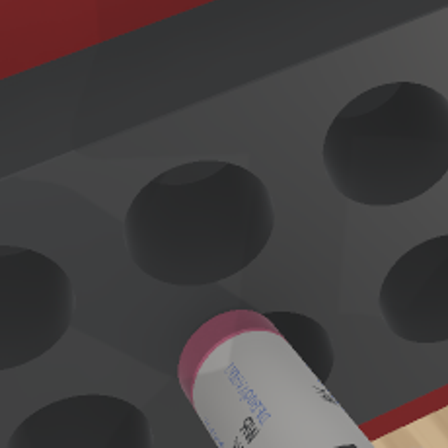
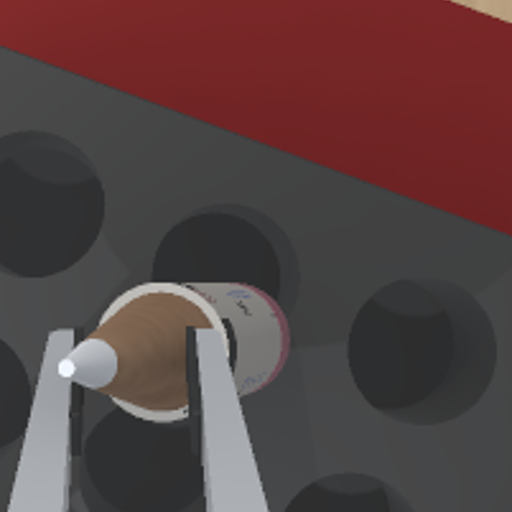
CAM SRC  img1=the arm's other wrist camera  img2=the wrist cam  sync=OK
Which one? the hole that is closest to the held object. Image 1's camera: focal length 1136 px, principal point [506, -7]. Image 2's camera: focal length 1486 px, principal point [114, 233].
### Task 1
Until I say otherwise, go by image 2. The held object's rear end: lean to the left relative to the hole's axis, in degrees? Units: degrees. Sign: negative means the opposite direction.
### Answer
+15
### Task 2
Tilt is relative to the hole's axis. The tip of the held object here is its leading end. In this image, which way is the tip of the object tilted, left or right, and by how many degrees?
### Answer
Right, 15 degrees
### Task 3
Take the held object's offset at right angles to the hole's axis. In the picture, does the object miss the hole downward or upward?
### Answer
It misses downward in the picture.
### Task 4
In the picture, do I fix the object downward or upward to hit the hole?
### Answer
Fix it upward in the picture.
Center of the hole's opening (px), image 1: [267, 367]
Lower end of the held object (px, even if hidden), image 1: [227, 356]
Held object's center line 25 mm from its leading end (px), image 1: [284, 434]
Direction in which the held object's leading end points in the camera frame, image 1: [-0.54, -0.21, 0.82]
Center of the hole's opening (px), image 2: [226, 277]
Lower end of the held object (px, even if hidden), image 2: [235, 338]
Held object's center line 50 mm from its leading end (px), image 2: [157, 352]
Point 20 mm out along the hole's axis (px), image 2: [234, 276]
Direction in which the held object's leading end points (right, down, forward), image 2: [0.27, 0.03, 0.96]
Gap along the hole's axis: 3 mm
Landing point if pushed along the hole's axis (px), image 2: [234, 337]
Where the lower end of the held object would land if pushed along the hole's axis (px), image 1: [225, 344]
